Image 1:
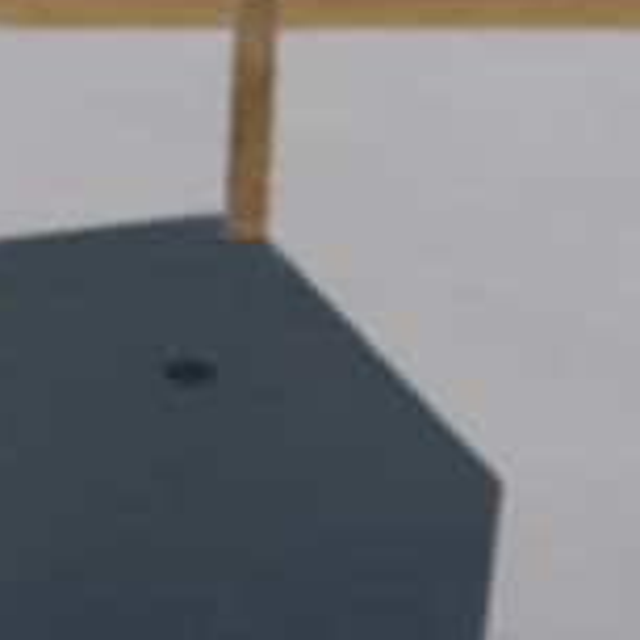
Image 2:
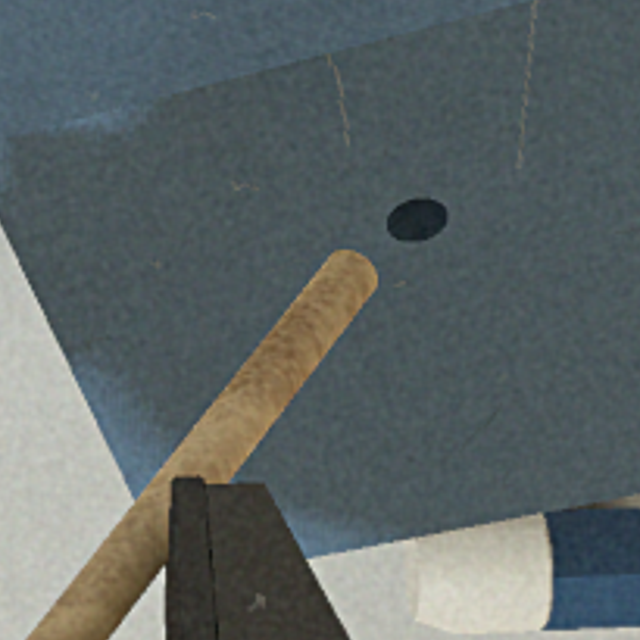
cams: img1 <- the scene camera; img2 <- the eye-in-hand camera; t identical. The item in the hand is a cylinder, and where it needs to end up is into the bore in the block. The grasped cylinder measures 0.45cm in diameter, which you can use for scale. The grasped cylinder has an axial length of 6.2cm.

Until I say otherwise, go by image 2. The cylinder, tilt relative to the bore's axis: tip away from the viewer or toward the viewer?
Away
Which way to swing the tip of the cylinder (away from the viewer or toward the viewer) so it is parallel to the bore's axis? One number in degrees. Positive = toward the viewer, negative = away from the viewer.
12.2
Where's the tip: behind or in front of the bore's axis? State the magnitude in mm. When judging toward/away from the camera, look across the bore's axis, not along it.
In front, 7.2 mm
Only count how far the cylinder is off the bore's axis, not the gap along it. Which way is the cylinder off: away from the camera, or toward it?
toward
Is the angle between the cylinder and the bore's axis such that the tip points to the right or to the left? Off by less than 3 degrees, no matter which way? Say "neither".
Right
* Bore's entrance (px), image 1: (190, 372)
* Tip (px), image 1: (245, 239)
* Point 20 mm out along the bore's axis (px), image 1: (204, 190)
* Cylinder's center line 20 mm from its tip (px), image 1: (255, 45)
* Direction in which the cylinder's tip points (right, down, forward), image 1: [-0.04, 0.97, -0.22]
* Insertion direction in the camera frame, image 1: [-0.09, 0.93, 0.35]
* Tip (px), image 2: (353, 270)
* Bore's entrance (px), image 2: (417, 220)
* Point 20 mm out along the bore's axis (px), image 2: (450, 396)
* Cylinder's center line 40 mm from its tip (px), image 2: (93, 606)
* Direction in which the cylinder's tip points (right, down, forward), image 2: [0.54, -0.64, 0.54]
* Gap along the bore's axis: 11.3 mm
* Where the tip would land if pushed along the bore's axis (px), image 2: (338, 174)
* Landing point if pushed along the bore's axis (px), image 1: (237, 339)
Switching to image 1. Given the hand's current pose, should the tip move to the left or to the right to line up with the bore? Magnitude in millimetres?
Left, 4.5 mm
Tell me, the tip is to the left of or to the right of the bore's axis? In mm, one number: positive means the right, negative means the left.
4.5
